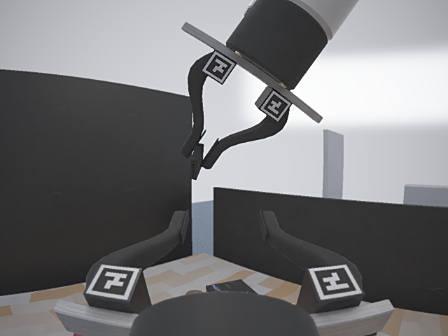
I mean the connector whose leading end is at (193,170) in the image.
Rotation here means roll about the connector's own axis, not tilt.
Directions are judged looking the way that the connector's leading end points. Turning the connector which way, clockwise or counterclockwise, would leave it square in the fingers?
counterclockwise
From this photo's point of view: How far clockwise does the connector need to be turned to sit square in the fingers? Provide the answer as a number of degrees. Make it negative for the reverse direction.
26
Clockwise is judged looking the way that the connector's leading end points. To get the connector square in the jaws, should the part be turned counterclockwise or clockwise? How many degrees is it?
26° counterclockwise
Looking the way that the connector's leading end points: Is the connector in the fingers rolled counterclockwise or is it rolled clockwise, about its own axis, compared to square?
clockwise
